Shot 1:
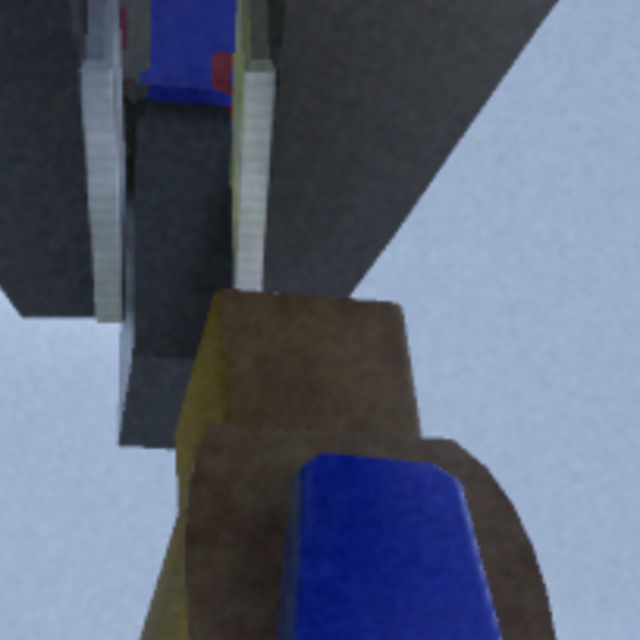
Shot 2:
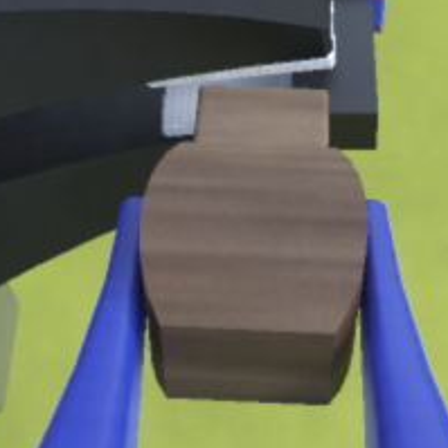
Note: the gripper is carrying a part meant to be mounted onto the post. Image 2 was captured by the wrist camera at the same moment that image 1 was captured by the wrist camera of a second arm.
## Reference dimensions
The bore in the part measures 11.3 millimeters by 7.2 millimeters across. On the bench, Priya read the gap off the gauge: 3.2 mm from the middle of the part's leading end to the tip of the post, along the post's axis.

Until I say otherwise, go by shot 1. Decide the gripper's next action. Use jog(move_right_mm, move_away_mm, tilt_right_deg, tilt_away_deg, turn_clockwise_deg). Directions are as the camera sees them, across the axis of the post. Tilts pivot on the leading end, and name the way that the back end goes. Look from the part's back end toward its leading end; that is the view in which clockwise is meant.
jog(-7.3, 8.0, -2, 2, -2)
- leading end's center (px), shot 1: x=282, y=372
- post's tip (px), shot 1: x=174, y=406
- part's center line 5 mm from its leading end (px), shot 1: x=288, y=435
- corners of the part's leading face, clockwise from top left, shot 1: x=215, y=284, x=406, y=299, x=341, y=448, x=172, y=437
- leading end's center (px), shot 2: x=263, y=119
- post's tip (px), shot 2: x=334, y=132
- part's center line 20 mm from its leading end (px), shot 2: x=255, y=243
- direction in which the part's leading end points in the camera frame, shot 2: [0.06, -0.77, 0.63]
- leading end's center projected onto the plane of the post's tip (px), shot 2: x=263, y=101
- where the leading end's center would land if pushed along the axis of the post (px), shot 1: x=281, y=332
